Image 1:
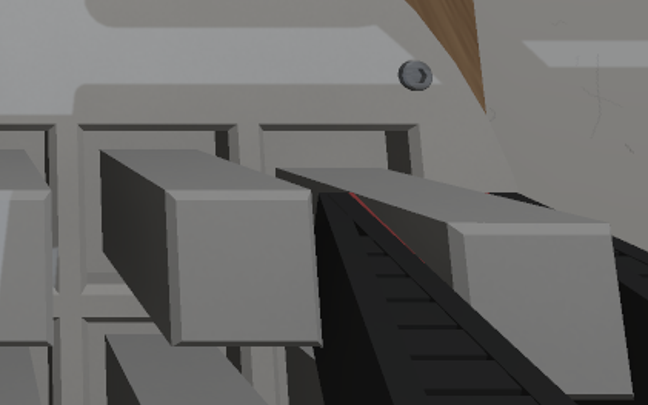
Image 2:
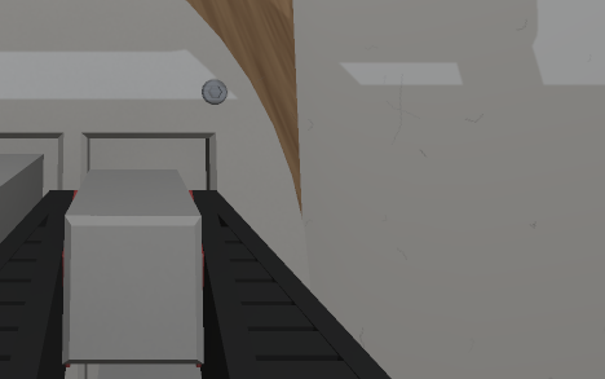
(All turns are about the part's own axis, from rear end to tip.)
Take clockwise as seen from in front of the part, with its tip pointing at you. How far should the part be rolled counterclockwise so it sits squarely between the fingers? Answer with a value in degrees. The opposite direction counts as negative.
0.0
